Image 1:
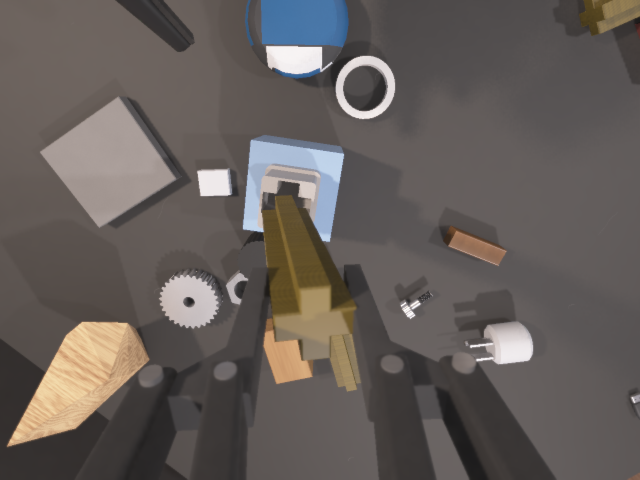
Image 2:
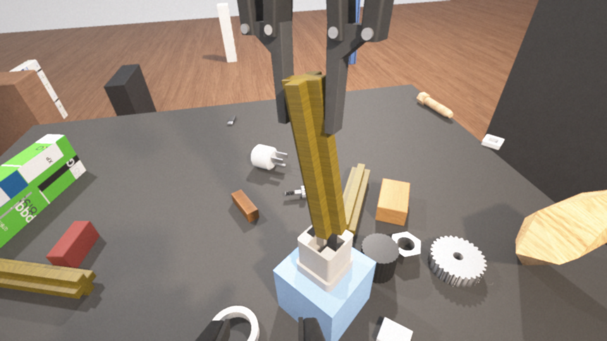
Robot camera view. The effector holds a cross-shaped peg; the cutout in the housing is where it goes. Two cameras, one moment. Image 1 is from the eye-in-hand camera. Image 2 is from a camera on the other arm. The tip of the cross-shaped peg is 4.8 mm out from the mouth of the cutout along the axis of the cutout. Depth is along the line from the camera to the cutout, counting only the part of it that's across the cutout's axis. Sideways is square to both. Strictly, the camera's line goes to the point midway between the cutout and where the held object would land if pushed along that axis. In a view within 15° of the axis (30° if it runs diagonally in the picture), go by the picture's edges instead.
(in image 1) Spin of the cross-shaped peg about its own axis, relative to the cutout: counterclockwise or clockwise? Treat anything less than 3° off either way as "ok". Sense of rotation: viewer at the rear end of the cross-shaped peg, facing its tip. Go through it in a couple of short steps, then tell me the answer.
Across its tip, its midline runs from x=263, y=217 to x=304, y=215
Matched to the cutout, that would run from x=263, y=214 to x=304, y=218
So it's rolled about 9° counterclockwise
So: Counterclockwise
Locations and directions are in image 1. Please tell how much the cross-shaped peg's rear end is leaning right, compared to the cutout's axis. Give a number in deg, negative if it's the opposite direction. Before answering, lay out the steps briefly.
Tip at x=284, y=216
50 mm back along its center line: x=294, y=253
If it were straight, that would be at x=270, y=250
The difference has a component of 23.8 px right
At about 2.61 px/mm, that's 23.8 / 2.61 = 9.1 mm
Its rear end leans asin(9.1 / 50) = 10° that way, so its tip points left
So: 10
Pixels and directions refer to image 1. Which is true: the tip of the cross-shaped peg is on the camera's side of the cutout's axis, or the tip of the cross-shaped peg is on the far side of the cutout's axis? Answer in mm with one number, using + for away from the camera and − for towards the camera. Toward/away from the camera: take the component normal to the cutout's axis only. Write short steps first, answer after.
Image 1: tip at x=284, y=216, cutout at x=286, y=205
Image 2: tip at x=329, y=228, cutout at x=325, y=236
Let g be the gap along the axis, d the offset away from image 1's camera, and s the offset to the right in image 1
s ≈ 1.2 mm
In image 1 it looks 5.4 mm out along the axis: 0.25 g + 0.97 d - 0.01 s = 5.4
In image 2 it looks 5.9 mm out along the axis: 0.63 g + 0.47 d + 0.61 s = 5.9
Solving: g = 5.0 mm, d = 4.3 mm
So: 4.3
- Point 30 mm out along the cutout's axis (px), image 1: x=279, y=221
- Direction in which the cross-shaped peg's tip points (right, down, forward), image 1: [-0.16, -0.33, 0.93]
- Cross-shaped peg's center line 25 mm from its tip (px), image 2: x=324, y=198
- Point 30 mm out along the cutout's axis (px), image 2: x=326, y=204
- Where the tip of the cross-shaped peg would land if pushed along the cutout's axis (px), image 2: x=329, y=232
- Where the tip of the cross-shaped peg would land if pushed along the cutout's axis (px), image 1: x=285, y=214
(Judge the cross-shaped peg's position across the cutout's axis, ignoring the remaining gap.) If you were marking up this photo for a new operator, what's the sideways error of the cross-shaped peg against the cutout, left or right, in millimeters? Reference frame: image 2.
Right, 2.6 mm
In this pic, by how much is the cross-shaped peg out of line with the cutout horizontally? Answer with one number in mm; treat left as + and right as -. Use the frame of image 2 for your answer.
-2.6 mm
